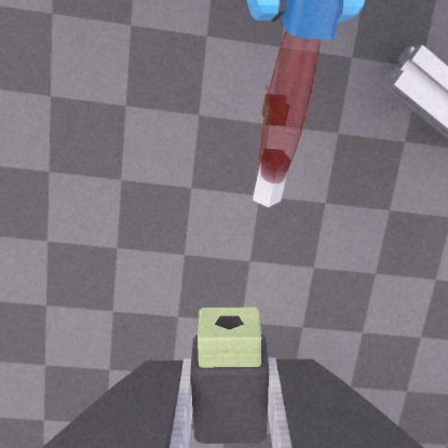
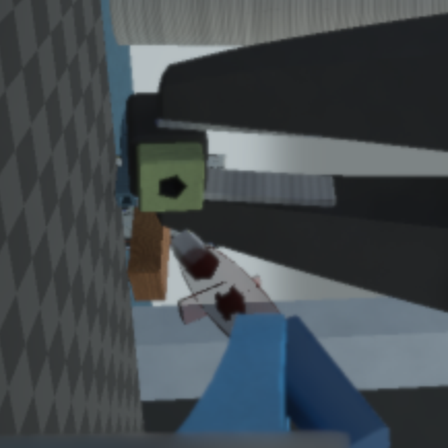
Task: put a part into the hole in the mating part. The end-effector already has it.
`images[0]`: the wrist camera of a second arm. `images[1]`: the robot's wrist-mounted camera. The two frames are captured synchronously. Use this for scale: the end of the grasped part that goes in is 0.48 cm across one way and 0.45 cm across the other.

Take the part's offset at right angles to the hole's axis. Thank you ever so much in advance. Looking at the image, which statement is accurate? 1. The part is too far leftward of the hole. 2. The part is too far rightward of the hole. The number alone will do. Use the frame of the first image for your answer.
2
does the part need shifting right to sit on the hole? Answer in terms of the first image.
no
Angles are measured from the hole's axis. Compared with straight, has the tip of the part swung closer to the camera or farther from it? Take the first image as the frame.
farther
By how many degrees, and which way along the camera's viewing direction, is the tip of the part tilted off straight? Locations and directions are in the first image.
18° away from the camera
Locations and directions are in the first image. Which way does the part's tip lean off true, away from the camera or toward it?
Away
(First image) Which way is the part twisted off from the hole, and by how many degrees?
Counterclockwise, 8°
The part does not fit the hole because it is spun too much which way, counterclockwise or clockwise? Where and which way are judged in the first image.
counterclockwise
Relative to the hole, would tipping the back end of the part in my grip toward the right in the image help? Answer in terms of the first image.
No
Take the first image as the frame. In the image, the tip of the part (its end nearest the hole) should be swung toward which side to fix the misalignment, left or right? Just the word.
right
